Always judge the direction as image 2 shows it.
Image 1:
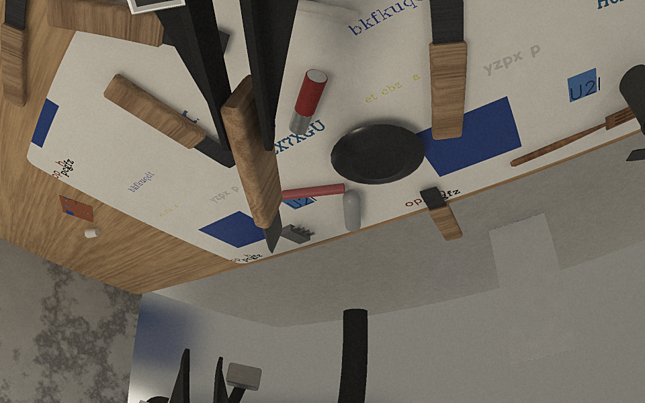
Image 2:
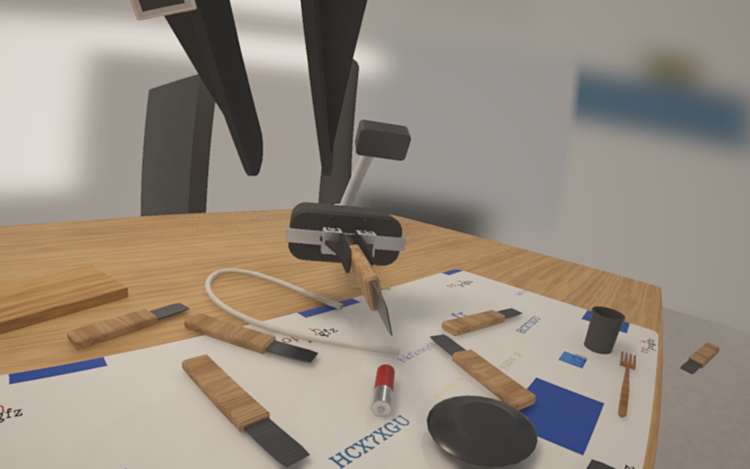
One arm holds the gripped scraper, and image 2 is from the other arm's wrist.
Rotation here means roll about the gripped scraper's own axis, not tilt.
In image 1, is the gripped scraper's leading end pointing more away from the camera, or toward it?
Away

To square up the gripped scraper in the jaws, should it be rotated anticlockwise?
No

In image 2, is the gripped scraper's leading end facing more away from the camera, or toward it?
Toward

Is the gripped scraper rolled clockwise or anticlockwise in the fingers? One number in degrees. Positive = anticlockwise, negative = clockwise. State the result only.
18
